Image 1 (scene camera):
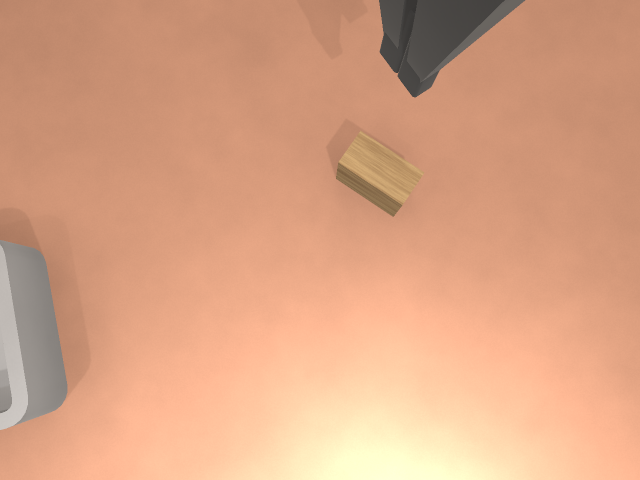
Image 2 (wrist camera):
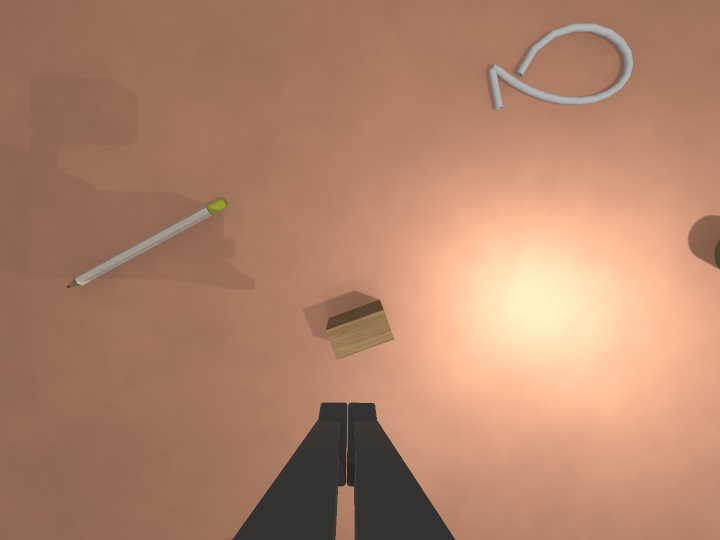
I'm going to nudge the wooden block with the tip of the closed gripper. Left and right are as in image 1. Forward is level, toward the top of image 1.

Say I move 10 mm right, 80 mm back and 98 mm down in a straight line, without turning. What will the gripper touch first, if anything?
Nothing
